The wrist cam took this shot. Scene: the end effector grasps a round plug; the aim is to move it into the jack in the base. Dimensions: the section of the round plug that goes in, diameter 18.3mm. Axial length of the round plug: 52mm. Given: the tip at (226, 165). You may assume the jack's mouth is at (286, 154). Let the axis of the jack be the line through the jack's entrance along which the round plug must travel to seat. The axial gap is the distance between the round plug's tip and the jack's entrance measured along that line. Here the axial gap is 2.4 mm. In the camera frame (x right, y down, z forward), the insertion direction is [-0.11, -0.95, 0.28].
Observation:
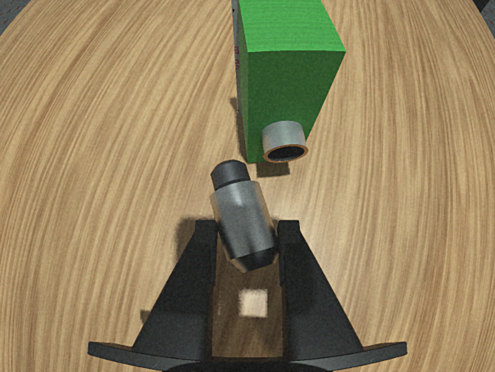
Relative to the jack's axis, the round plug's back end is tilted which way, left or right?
Right
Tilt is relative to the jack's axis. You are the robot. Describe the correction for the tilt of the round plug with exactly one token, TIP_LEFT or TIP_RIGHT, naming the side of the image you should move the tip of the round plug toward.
TIP_RIGHT
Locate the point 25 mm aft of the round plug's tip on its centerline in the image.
(241, 213)
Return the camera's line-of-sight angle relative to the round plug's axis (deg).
68
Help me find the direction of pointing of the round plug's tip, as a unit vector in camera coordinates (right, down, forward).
[-0.29, -0.91, 0.28]
